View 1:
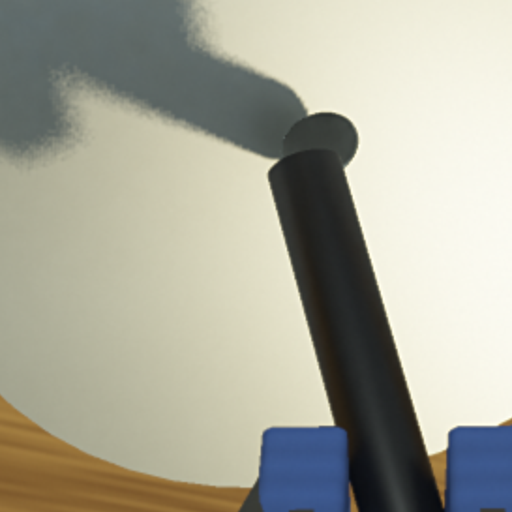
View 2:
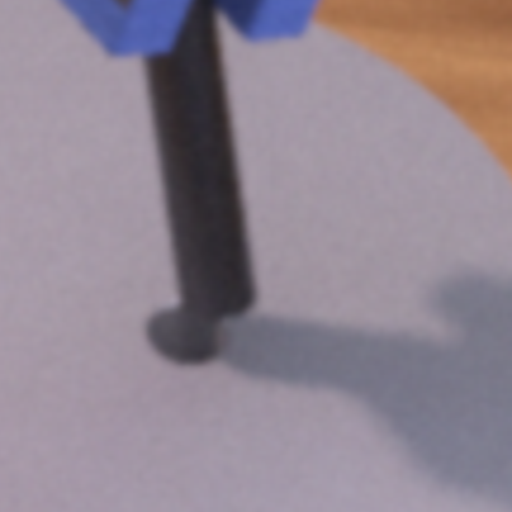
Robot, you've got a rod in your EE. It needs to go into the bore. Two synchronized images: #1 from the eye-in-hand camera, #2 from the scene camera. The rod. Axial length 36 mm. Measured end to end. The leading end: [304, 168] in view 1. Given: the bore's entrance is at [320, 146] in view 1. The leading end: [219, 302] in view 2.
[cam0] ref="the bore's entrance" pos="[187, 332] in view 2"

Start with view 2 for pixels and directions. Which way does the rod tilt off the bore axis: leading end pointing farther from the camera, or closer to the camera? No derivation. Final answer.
closer
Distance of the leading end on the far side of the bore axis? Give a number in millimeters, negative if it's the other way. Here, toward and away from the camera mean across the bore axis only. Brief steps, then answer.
View 2: leading end at [219, 302], bore at [187, 332]
View 1: leading end at [304, 168], bore at [320, 146]
Let g be the gap along the axis, d the offset away from view 2's camera, and s the offset to the right in view 2
s ≈ 2.3 mm
In view 2 it looks 3.3 mm out along the axis: 0.64 g + 0.77 d = 3.3
In view 1 it looks -2.2 mm across the axis (right is positive): -0.85 d - 0.53 s = -2.2
Solving: g = 3.8 mm, d = 1.2 mm
=> 1.2
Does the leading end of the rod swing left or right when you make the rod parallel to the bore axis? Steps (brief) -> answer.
Leading end at [219, 302]
20 mm back along its center line: [189, 103]
If it were straight, that would be at [244, 157]
The difference has a component of 63.2 px left
At about 11.4 px/mm, that's 63.2 / 11.4 = 5.5 mm
Its back end leans asin(5.5 / 20) = 16° that way, so its leading end points right
=> left
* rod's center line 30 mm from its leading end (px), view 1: [390, 474]
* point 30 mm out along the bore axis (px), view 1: [424, 352]
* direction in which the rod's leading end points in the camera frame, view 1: [-0.28, -0.91, 0.32]
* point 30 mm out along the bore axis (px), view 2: [223, 114]
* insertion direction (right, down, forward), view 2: [0.01, 0.67, 0.74]
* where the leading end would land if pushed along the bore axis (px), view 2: [214, 327]
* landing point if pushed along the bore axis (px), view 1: [293, 146]
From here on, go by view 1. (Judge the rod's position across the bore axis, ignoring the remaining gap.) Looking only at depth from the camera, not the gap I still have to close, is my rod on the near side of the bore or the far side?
It's on the near side.
